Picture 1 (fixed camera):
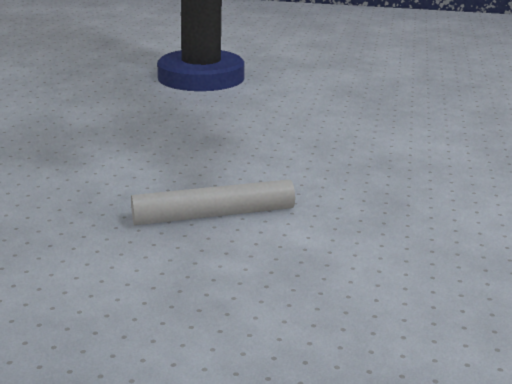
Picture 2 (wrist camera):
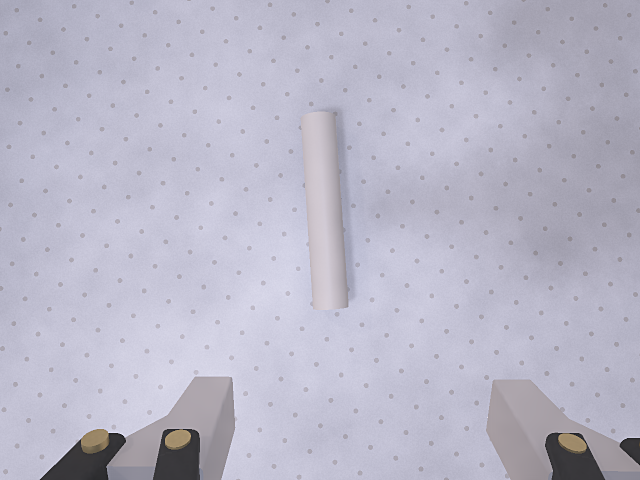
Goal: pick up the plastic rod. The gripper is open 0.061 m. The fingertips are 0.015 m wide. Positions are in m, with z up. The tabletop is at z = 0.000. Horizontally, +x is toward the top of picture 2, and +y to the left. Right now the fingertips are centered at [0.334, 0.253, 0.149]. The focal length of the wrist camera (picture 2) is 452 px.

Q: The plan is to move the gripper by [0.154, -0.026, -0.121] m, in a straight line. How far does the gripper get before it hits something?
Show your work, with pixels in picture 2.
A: Path of the gripper's tip: [361, 405] to [388, 35]
Height above the table: 0.149 m to 0.028 m
Nothing is in the way.
Answer: All the way
